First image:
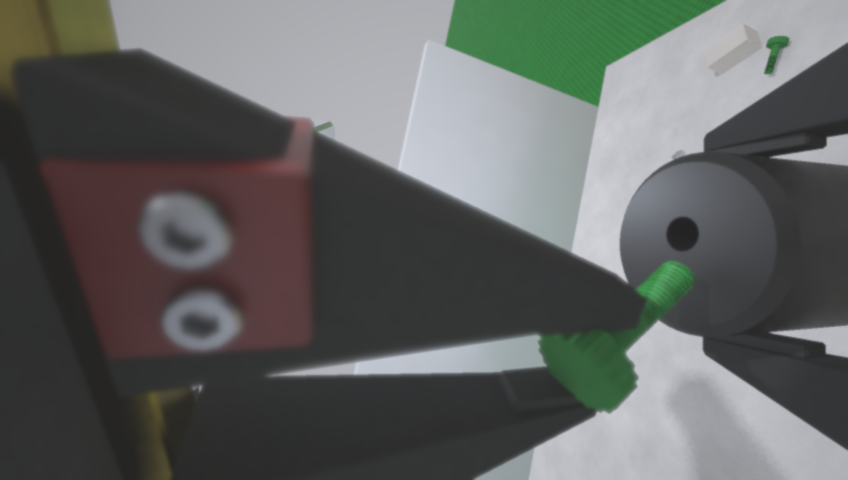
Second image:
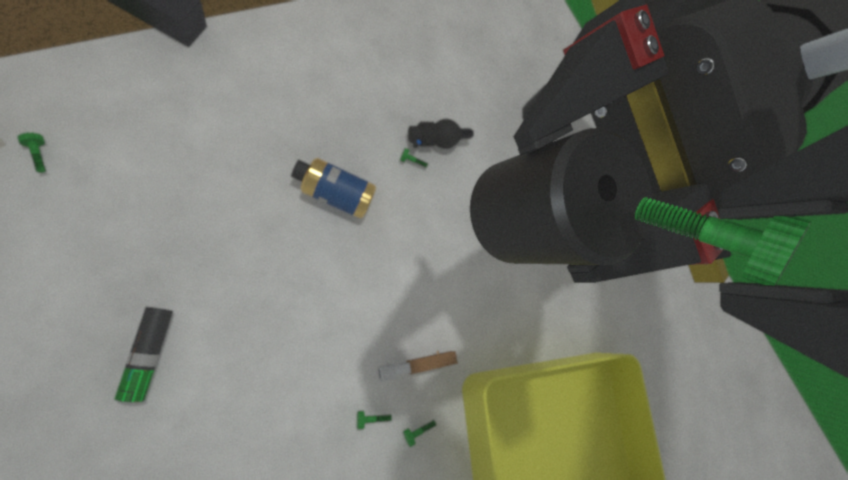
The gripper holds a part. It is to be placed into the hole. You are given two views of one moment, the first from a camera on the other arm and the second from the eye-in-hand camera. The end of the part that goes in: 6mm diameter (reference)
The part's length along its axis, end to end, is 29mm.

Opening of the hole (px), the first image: [681, 234]
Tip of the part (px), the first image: [678, 274]
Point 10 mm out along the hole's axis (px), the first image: [640, 233]
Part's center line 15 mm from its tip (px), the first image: [627, 322]
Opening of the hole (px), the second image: [607, 188]
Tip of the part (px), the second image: [640, 208]
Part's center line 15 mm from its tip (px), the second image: [711, 230]
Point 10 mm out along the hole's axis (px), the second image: [645, 180]
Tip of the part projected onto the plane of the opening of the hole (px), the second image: [625, 210]
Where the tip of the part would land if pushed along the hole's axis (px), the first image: [696, 274]
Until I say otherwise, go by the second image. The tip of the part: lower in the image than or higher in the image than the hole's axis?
Lower
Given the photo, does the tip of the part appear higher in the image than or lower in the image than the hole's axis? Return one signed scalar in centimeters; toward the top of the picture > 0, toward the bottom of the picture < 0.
-0.62
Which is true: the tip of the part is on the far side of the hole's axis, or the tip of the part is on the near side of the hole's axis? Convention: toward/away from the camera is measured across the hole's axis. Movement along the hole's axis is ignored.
Far side
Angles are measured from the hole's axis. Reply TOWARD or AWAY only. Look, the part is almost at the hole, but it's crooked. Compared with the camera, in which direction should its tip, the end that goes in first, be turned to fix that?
AWAY
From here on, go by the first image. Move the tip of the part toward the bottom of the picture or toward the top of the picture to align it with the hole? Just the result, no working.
Up
